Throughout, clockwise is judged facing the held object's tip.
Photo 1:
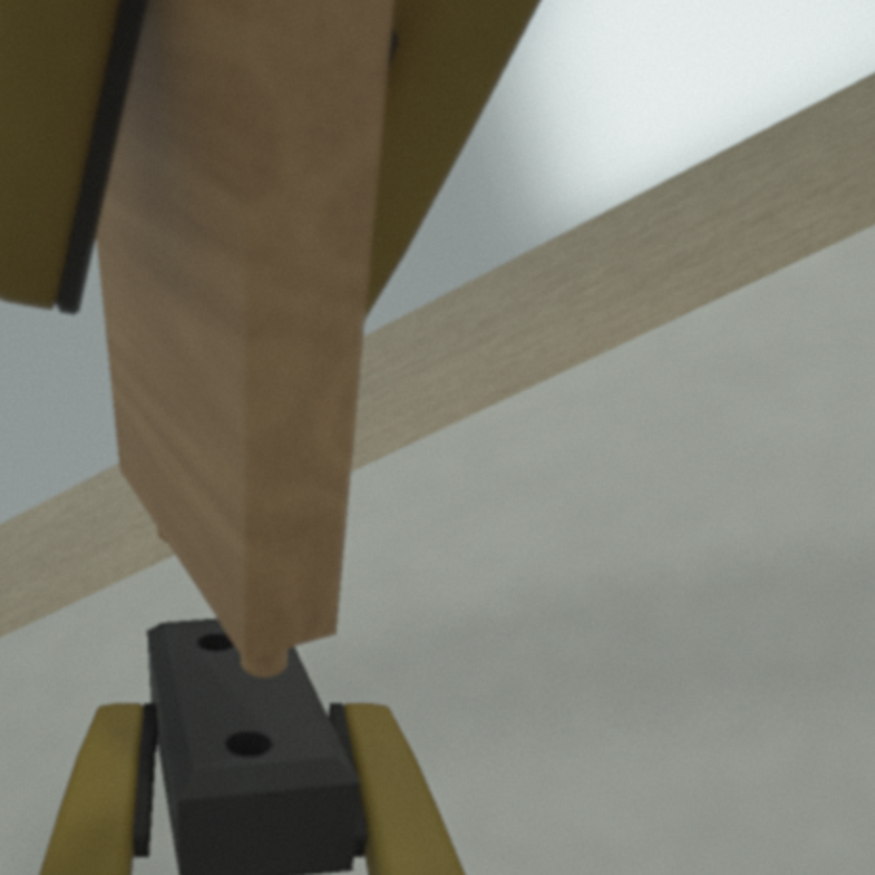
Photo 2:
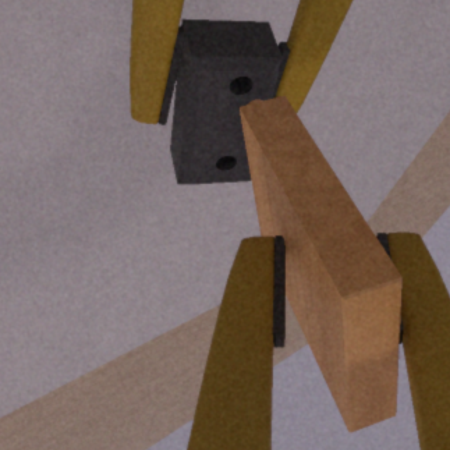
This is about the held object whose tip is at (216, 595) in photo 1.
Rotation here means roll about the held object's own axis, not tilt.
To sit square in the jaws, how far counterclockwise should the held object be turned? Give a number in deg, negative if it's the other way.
3
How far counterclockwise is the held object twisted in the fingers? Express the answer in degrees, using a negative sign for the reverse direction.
-3
